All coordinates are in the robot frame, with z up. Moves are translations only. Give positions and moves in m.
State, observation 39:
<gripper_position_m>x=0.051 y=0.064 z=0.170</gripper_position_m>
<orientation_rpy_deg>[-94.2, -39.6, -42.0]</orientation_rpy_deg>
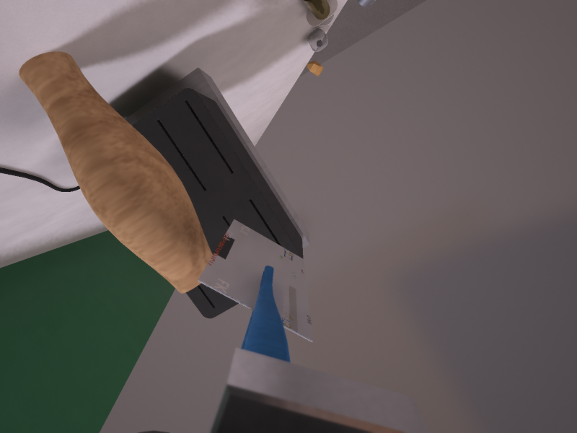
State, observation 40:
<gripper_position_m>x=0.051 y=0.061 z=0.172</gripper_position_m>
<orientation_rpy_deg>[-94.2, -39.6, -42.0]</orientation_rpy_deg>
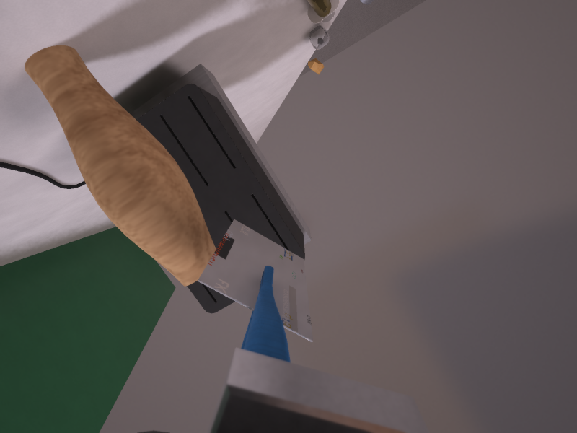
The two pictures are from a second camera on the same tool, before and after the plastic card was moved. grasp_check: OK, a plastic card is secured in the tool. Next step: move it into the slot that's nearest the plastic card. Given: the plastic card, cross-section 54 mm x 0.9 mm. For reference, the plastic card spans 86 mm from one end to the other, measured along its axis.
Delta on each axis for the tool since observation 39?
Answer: x=0.000 y=-0.003 z=0.002
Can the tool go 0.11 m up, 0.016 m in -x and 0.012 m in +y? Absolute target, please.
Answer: x=0.035 y=0.073 z=0.282
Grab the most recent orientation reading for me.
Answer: [-94.2, -39.6, -42.0]
